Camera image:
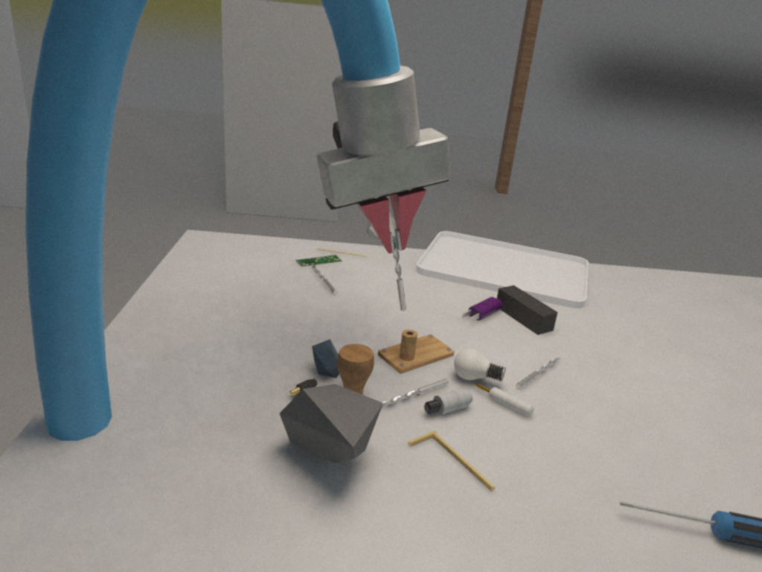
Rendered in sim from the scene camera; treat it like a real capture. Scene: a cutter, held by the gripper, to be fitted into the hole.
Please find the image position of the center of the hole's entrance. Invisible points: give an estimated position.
(409, 333)
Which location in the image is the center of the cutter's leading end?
(403, 309)
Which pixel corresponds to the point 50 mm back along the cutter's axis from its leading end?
(398, 269)
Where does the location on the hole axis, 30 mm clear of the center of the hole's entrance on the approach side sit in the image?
(412, 308)
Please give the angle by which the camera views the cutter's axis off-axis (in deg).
59°
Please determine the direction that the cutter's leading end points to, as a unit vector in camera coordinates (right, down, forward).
[0.13, 0.86, 0.48]
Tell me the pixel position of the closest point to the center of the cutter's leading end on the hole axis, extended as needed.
(411, 320)
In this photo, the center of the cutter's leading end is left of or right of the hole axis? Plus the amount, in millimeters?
left, 9.9 mm
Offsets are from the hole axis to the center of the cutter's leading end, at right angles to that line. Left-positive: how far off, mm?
9.9 mm
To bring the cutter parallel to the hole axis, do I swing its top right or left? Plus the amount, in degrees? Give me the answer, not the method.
right, 12°
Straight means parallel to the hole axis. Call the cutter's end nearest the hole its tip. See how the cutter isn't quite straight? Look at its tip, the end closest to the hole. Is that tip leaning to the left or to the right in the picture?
Right
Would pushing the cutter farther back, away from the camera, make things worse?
Yes
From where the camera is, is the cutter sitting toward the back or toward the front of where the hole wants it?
back
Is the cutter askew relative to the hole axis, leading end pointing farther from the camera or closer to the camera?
farther
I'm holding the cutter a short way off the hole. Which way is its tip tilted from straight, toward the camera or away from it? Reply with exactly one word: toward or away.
away
